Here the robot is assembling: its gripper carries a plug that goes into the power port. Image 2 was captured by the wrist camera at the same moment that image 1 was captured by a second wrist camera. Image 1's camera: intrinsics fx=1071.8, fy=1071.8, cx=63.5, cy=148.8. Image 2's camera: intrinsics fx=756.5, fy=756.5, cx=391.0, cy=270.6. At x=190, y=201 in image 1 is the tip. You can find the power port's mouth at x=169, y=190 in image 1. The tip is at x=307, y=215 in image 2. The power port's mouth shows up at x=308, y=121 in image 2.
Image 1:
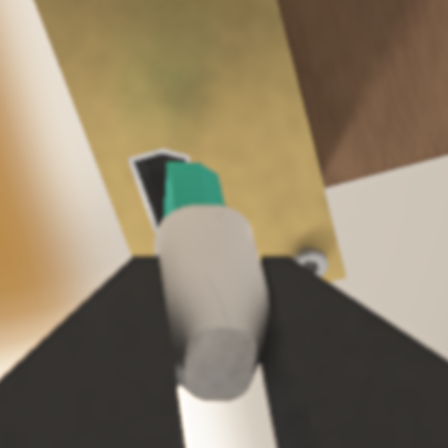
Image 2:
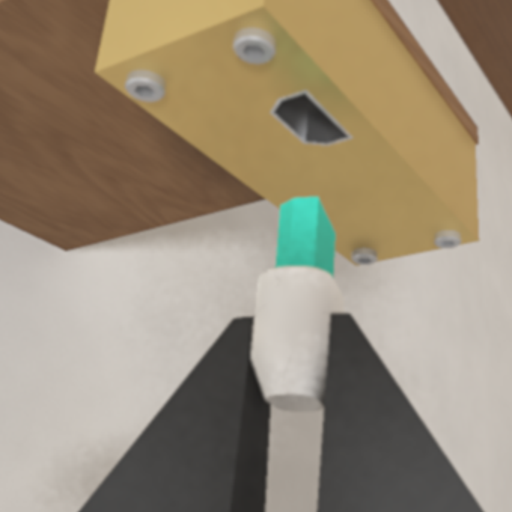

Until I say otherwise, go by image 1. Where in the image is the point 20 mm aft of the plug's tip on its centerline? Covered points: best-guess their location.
x=206, y=292
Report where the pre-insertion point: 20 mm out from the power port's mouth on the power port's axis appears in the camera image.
x=181, y=270
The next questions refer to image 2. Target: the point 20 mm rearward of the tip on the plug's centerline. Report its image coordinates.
x=300, y=324
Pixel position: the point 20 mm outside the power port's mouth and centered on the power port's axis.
x=301, y=225
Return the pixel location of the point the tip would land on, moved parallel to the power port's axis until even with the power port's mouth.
x=311, y=146
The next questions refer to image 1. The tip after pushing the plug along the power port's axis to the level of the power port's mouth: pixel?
x=181, y=148
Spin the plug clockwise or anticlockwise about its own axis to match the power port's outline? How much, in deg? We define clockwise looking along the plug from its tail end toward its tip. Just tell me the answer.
19 degrees anticlockwise
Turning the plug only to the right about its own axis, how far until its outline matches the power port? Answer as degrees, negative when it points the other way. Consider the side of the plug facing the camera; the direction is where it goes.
-19
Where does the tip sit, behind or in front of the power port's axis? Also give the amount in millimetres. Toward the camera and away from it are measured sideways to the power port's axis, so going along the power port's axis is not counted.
7 mm in front
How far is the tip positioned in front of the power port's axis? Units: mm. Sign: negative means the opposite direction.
7
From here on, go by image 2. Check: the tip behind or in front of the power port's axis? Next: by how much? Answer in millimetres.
8 mm behind
